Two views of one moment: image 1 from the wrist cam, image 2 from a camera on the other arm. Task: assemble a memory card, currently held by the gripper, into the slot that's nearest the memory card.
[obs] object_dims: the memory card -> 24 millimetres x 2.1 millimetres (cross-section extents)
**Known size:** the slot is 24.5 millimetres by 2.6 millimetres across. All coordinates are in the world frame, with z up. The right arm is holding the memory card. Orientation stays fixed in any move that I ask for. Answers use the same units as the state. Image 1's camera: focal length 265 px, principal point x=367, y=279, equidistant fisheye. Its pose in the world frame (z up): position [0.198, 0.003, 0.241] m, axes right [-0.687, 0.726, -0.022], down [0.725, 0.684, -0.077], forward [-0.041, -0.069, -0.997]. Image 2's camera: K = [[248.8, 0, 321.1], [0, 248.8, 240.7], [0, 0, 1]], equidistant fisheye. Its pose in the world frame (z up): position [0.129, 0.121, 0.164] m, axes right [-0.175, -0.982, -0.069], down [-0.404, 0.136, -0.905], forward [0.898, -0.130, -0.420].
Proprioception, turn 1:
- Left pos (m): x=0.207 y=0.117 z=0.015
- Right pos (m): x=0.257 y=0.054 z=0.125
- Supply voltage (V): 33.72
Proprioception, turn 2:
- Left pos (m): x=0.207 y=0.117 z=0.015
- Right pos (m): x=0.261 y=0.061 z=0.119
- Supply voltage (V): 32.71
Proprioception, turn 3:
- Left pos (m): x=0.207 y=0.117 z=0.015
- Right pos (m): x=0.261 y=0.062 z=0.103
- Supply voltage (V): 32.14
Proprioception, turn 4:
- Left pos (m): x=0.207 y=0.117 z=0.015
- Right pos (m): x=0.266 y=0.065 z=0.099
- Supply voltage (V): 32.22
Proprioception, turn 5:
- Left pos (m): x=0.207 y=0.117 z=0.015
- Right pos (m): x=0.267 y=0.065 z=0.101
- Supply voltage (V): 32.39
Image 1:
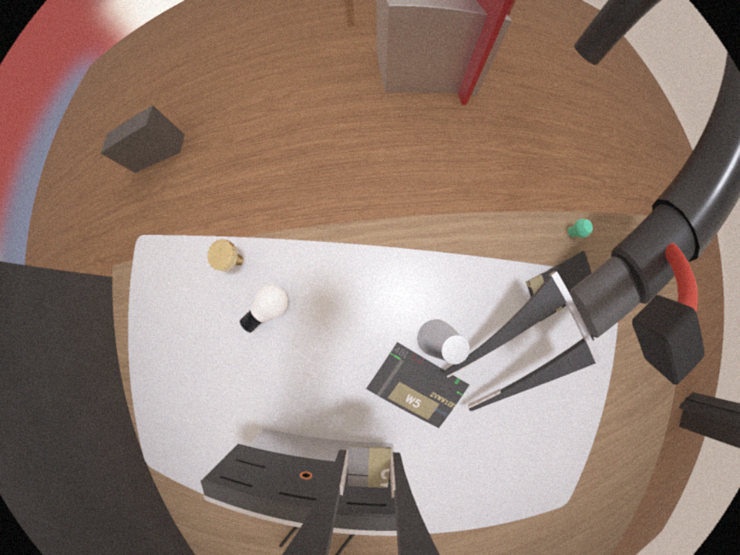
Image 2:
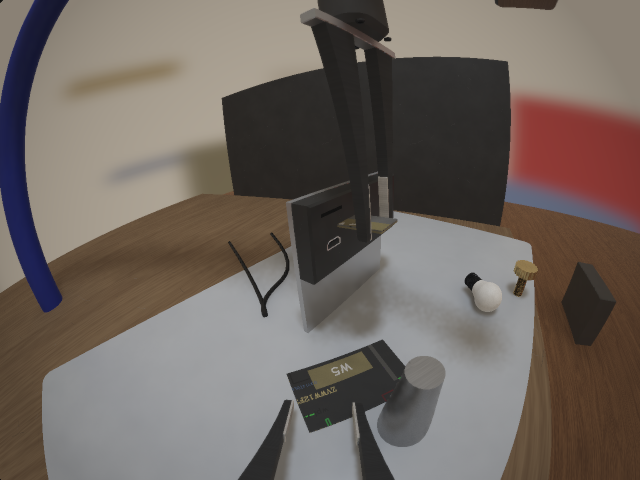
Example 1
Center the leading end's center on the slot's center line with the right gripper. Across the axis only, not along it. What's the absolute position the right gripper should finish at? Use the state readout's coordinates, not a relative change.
x=0.267 y=0.065 z=0.105
